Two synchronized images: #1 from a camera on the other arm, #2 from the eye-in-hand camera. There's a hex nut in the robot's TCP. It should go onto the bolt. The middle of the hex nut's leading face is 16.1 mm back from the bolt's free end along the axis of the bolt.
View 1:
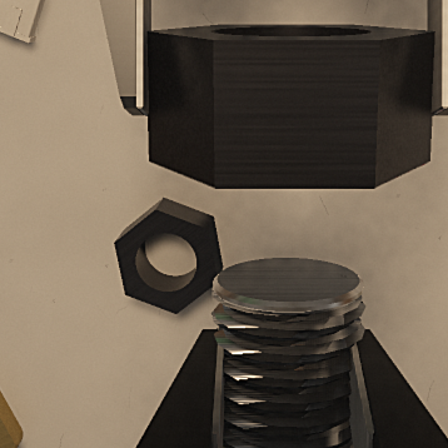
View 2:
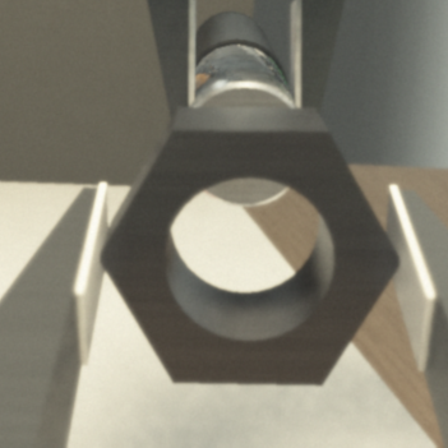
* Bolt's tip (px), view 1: [288, 278]
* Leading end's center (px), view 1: [289, 162]
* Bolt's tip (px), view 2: [244, 146]
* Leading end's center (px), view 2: [244, 221]
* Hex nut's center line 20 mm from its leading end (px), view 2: [249, 259]
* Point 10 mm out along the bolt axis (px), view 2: [246, 158]
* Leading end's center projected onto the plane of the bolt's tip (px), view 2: [242, 196]
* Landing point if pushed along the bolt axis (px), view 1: [288, 260]

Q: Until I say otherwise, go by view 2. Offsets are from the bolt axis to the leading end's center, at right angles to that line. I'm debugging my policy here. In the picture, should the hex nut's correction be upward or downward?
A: Upward

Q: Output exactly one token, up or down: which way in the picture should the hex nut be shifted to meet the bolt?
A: up
